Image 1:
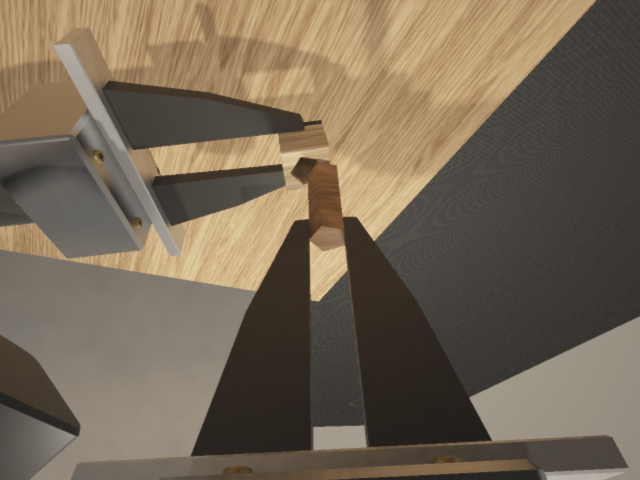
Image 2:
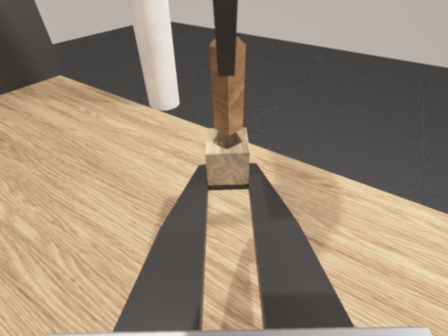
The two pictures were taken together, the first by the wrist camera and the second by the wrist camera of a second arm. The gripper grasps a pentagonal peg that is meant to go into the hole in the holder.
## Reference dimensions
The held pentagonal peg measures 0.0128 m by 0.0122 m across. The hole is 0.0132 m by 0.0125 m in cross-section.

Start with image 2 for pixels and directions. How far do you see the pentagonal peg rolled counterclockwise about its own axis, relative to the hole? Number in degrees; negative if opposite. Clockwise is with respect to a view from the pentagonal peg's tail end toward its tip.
0
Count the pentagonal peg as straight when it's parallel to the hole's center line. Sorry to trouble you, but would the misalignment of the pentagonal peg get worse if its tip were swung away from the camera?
Yes
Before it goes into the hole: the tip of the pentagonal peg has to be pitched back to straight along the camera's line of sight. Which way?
Toward the lens
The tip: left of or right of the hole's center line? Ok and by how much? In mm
Right, 1 mm
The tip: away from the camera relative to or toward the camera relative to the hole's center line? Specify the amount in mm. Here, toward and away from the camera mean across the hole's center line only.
Away, 7 mm
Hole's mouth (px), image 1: (307, 170)
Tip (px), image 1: (324, 174)
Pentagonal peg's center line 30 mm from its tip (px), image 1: (327, 224)
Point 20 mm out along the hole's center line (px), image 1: (313, 200)
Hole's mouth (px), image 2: (226, 139)
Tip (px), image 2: (228, 126)
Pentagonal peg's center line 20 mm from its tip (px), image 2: (227, 87)
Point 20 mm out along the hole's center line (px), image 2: (225, 98)
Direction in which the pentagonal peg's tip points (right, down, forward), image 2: [0.03, 0.66, 0.75]
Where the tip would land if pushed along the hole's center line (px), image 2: (228, 131)
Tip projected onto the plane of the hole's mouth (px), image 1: (323, 170)
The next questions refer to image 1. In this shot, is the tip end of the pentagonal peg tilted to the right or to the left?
It's tilted to the right.
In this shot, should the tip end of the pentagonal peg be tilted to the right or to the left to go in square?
It should be tilted to the left.
